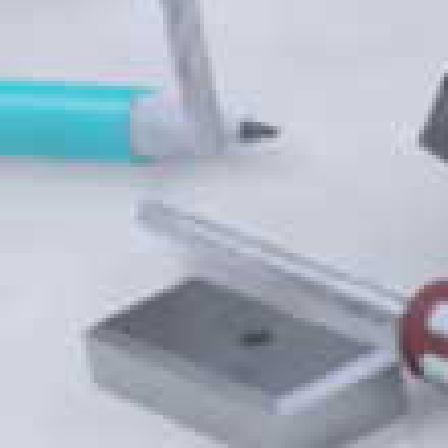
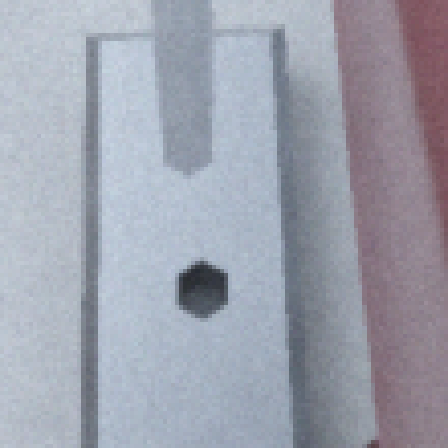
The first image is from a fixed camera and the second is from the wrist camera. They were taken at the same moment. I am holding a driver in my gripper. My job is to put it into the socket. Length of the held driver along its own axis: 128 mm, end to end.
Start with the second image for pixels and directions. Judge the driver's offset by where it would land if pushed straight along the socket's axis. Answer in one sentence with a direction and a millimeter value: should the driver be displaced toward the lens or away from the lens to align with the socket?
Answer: It should be displaced 2 mm toward the lens.
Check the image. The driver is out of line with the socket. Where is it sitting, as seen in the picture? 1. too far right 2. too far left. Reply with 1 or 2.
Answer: 2
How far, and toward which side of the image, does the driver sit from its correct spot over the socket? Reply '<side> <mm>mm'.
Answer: left 1mm
